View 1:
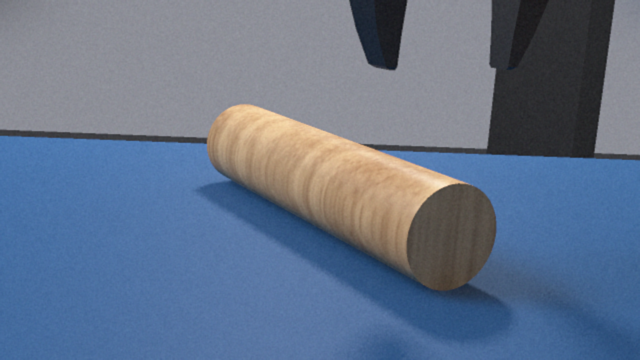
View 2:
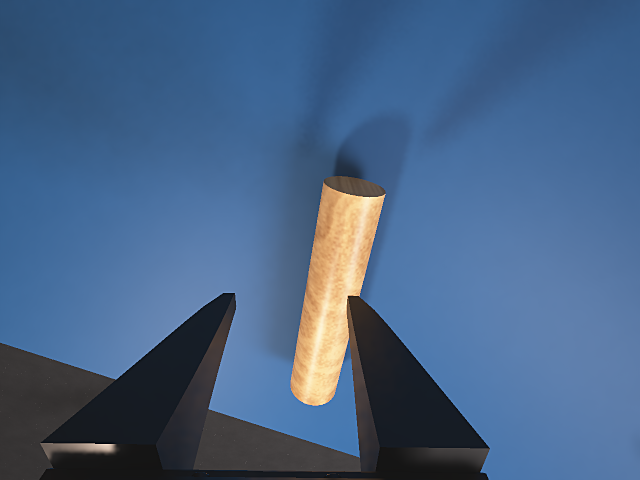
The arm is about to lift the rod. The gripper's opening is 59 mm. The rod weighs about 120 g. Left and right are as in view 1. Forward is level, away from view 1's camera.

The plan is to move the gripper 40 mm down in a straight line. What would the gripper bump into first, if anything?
The rod
